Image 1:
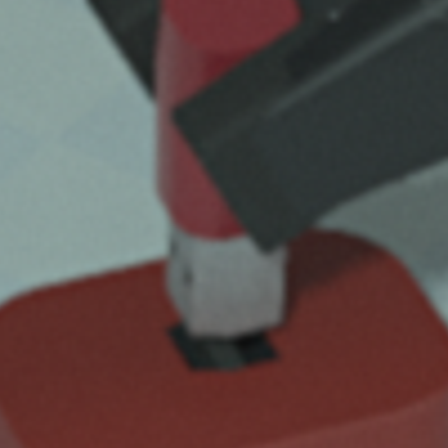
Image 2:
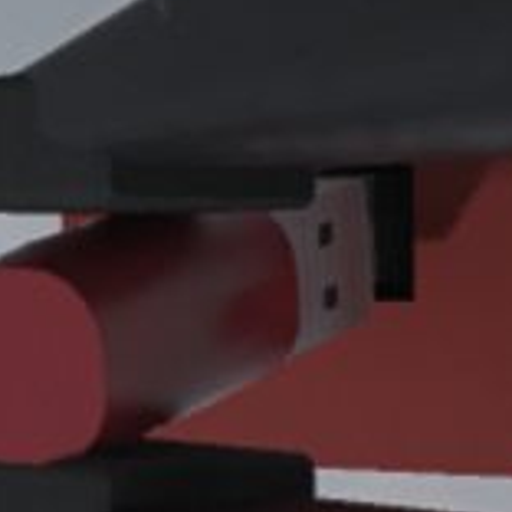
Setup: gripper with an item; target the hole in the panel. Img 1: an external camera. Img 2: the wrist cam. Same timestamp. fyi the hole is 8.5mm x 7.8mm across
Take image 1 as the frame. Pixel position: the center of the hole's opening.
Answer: (220, 340)
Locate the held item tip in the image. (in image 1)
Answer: (220, 301)
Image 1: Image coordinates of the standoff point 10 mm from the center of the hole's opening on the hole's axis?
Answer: (220, 243)
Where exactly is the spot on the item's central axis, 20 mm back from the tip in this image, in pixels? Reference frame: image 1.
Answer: (226, 123)
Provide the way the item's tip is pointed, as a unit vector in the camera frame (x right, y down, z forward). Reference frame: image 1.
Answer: [-0.08, 0.62, 0.78]
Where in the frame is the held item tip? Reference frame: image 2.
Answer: (313, 247)
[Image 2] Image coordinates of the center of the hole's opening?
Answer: (352, 229)
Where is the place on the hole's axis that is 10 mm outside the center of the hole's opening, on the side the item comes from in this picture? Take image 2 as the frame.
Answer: (279, 233)
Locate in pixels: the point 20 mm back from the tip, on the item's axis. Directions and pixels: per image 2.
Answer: (141, 316)
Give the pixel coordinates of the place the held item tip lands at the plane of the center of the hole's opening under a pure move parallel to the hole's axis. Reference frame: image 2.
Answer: (346, 245)
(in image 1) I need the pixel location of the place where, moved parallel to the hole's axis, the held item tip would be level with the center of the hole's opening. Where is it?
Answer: (220, 347)
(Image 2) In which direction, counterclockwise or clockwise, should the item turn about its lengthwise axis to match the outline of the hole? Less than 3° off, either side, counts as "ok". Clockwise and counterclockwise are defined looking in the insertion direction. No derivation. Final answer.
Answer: ok
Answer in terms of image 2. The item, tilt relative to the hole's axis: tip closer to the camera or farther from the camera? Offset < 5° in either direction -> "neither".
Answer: neither
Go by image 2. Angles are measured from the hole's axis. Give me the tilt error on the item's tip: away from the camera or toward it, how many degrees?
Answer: Toward the camera, 2°
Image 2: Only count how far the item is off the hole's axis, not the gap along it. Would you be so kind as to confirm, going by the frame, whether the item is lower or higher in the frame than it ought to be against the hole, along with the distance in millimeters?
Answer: Lower, 0.9 mm
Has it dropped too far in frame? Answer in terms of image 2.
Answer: Yes
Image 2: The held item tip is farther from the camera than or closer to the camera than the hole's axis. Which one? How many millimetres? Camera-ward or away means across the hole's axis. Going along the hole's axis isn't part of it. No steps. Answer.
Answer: 0.4 mm farther
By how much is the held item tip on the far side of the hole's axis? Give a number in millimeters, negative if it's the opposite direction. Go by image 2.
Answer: +0.4
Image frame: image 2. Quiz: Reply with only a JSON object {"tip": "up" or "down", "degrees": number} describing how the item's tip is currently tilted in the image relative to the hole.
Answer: {"tip": "up", "degrees": 8}
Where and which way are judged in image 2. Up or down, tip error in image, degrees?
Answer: Up 8°
